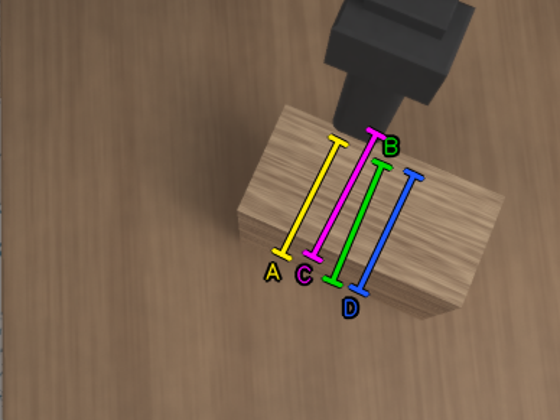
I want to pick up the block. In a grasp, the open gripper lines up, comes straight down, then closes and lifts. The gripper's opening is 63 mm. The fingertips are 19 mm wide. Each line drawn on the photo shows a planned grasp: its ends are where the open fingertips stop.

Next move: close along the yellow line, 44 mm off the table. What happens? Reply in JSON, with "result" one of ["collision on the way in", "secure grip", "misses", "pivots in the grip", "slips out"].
{"result": "secure grip"}
